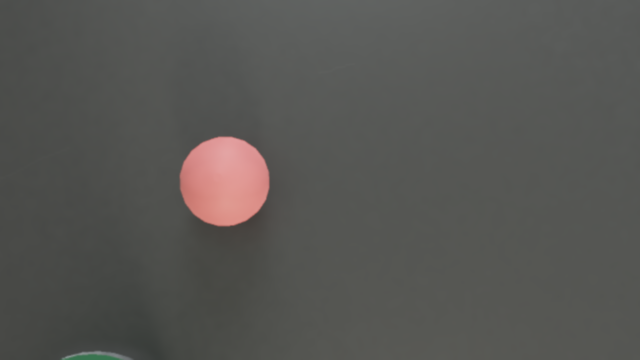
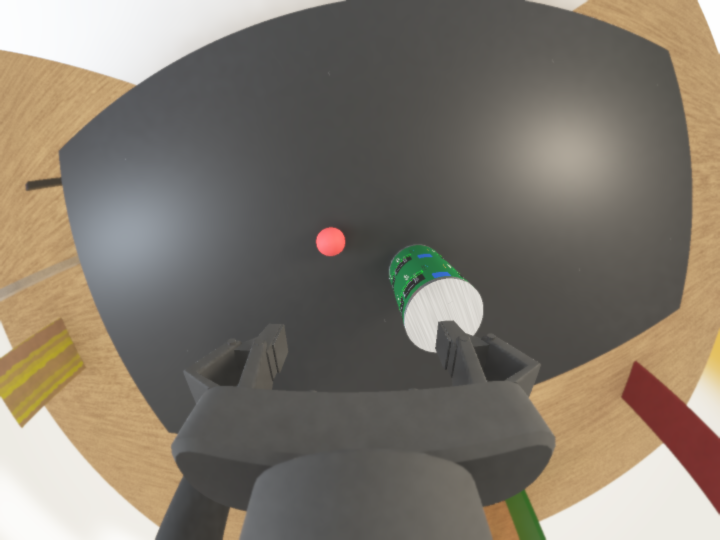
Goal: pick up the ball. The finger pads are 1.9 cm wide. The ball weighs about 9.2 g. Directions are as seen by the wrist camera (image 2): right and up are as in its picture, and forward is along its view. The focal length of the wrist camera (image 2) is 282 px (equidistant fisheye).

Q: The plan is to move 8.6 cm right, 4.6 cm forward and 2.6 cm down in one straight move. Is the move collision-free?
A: Yes.

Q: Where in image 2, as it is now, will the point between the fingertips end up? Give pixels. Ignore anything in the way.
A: [471, 353]

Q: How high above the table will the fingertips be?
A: 14.2 cm

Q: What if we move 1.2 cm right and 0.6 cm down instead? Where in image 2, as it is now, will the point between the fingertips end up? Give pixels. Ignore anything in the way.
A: [382, 348]

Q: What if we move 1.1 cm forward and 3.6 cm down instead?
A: [361, 387]

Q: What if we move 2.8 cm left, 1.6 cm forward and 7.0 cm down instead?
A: [321, 427]

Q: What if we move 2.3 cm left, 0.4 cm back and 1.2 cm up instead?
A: [320, 318]

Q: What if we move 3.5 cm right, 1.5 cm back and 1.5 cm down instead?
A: [426, 370]

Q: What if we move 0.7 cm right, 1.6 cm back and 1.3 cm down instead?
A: [375, 369]

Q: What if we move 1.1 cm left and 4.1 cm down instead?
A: [343, 403]

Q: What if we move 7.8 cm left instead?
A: [232, 333]
